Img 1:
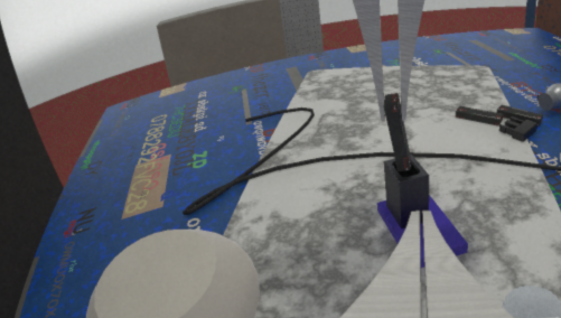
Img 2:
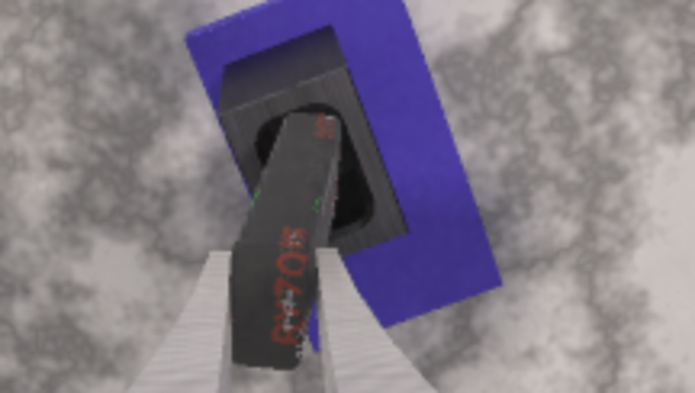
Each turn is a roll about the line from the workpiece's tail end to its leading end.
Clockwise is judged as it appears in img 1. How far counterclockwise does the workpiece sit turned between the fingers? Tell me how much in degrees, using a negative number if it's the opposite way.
-5
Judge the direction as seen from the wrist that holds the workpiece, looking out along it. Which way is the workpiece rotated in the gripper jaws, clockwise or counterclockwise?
Clockwise
